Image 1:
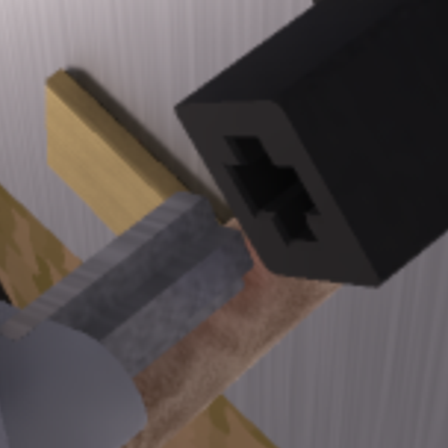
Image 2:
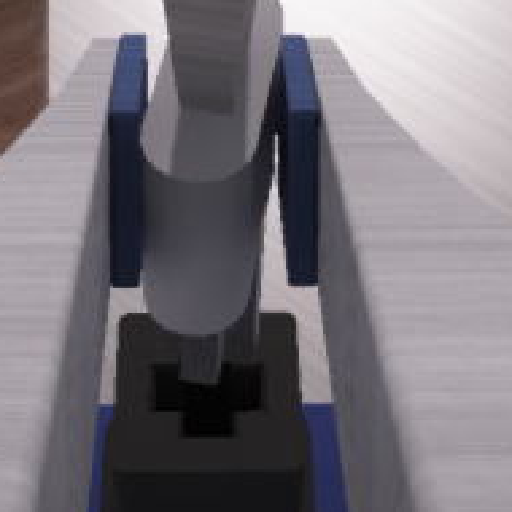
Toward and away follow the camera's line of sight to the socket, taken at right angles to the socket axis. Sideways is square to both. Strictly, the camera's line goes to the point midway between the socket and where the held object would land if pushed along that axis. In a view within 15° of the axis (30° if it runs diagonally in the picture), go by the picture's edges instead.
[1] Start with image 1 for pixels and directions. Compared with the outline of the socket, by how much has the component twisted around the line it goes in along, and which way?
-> Clockwise, 11.4°.
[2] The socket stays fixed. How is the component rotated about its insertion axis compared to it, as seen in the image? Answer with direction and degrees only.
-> clockwise 11.4 degrees
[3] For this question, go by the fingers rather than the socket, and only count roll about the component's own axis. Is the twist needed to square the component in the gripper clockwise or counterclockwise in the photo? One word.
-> counterclockwise
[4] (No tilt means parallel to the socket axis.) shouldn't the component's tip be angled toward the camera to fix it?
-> yes
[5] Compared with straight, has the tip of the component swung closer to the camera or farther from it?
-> farther
